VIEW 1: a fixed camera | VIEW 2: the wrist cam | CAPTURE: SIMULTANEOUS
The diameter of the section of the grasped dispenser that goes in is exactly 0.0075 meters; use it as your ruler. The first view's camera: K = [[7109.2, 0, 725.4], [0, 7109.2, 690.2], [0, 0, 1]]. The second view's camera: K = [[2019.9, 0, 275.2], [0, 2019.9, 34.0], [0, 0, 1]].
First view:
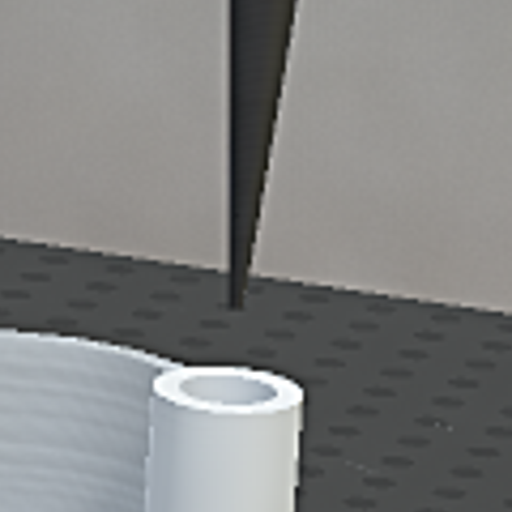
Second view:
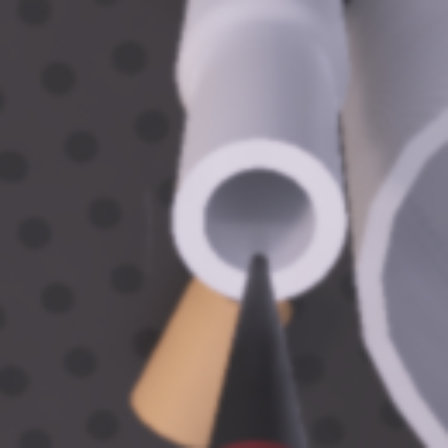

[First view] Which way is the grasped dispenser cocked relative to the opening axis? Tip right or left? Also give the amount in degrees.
left, 1 degree

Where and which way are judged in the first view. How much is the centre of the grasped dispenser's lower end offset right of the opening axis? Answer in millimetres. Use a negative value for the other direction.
0

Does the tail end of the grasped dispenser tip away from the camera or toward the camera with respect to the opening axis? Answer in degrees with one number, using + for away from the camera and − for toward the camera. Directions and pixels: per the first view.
+2

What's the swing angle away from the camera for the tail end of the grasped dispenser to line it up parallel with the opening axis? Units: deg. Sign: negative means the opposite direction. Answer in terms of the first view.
-2

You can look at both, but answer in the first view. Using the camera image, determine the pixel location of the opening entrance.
(227, 389)

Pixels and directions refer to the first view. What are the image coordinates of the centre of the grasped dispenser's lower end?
(235, 308)

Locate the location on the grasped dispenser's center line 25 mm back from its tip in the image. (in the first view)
(258, 49)

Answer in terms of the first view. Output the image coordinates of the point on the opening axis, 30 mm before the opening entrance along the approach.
(250, 83)

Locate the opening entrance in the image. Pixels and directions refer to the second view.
(259, 221)

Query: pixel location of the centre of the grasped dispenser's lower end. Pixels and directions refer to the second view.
(258, 262)

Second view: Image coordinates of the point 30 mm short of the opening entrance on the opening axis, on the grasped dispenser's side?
(255, 381)

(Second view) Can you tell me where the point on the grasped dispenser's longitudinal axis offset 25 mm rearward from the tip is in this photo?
(257, 417)

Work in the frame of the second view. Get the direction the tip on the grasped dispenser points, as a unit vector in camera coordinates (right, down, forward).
[0.00, -0.31, 0.95]

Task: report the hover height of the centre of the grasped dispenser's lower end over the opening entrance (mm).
8 mm

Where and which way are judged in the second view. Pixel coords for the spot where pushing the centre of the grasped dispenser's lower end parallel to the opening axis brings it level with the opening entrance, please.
(259, 225)

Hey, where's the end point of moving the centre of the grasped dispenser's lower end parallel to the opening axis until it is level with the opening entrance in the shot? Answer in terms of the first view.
(229, 388)
